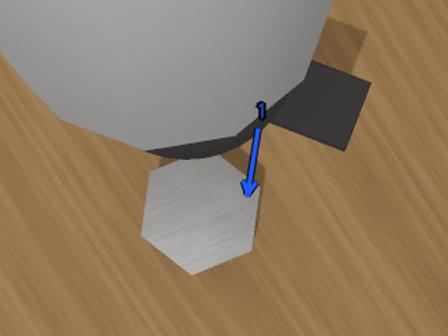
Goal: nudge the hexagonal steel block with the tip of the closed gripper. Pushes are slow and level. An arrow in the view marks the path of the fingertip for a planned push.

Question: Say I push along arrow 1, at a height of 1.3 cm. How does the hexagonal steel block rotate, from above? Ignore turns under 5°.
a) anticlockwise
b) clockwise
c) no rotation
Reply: b
